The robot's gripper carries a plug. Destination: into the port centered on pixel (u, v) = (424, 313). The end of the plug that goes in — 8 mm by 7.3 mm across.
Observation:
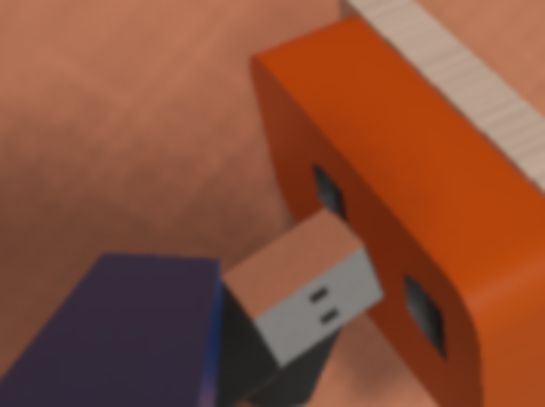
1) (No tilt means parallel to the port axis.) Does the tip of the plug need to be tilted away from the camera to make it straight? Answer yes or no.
yes

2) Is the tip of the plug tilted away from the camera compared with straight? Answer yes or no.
no

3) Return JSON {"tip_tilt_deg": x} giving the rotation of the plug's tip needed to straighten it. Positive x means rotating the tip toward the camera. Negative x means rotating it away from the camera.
{"tip_tilt_deg": -5.8}

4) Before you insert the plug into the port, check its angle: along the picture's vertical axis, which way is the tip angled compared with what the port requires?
Up

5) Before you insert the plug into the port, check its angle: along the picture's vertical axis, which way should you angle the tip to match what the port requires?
Down

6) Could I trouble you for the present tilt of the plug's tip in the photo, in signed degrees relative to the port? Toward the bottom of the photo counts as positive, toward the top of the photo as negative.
-7.6°

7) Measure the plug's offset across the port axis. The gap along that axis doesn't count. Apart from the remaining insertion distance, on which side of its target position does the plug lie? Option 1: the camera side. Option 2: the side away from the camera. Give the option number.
1

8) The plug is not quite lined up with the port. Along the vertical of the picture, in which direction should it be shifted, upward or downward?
Downward

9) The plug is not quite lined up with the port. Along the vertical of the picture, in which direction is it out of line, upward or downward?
Upward
